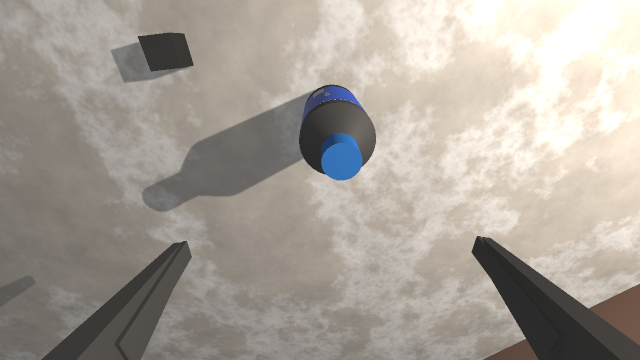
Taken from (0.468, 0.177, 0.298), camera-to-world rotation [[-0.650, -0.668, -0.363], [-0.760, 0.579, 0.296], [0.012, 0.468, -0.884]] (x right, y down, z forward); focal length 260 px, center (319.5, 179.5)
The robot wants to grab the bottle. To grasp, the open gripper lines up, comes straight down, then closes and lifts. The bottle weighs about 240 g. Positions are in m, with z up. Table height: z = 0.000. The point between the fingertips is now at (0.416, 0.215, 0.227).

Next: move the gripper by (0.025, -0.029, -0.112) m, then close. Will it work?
No

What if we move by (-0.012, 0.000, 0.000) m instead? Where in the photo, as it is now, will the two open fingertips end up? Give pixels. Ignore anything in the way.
(217, 266) and (487, 261)

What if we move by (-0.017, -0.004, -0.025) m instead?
(247, 227) and (467, 223)

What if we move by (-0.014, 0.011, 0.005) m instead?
(196, 294) and (468, 290)

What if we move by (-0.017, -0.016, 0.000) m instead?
(255, 254) and (533, 249)
